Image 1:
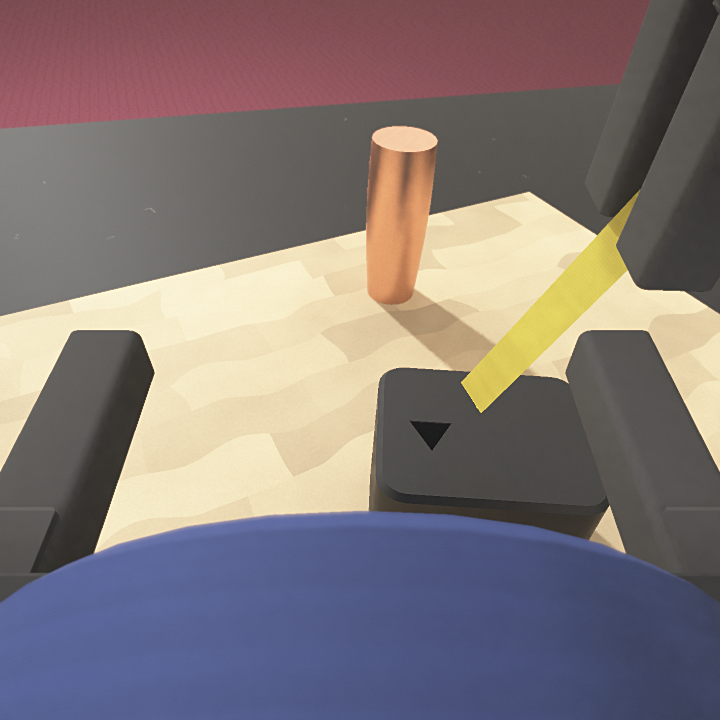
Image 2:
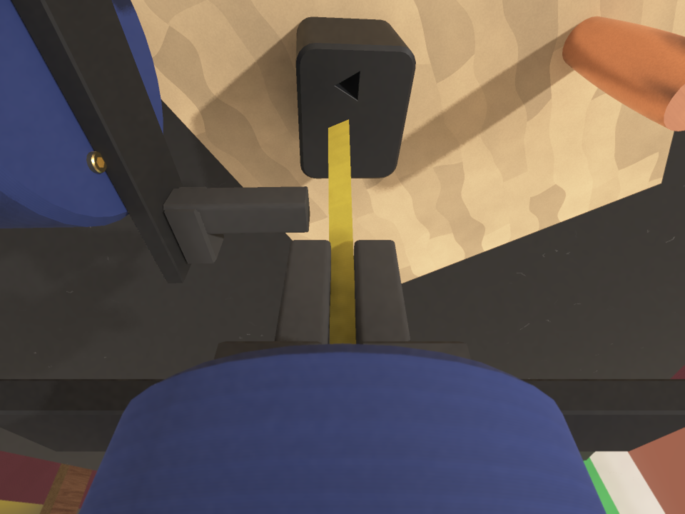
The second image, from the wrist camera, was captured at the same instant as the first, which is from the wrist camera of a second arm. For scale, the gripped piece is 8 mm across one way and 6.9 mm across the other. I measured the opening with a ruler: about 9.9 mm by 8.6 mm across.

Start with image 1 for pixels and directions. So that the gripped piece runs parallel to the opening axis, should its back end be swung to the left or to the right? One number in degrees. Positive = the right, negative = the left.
-24
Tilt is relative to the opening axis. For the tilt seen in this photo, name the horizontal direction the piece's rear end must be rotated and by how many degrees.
Left, 24°
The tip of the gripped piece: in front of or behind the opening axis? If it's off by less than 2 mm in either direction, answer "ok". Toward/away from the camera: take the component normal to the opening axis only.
in front
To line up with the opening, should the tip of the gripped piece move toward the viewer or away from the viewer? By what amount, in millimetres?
away, 2.7 mm
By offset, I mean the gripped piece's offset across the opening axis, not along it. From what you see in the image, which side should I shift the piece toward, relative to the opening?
The left
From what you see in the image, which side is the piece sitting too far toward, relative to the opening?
The right
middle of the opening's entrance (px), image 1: (431, 431)
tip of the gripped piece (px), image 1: (477, 397)
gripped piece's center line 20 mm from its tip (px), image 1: (537, 336)
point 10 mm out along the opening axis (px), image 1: (436, 402)
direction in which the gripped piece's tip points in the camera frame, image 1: [-0.44, 0.62, 0.65]
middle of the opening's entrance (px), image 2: (350, 86)
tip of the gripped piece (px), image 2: (341, 127)
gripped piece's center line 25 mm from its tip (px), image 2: (343, 190)
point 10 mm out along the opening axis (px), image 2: (354, 96)
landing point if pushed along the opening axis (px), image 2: (337, 106)
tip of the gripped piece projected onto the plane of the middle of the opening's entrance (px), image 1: (463, 448)
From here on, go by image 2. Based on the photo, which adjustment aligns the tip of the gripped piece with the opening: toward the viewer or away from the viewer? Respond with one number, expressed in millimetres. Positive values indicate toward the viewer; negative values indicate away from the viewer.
5.7
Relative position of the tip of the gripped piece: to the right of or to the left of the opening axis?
left
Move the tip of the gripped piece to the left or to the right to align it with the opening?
right
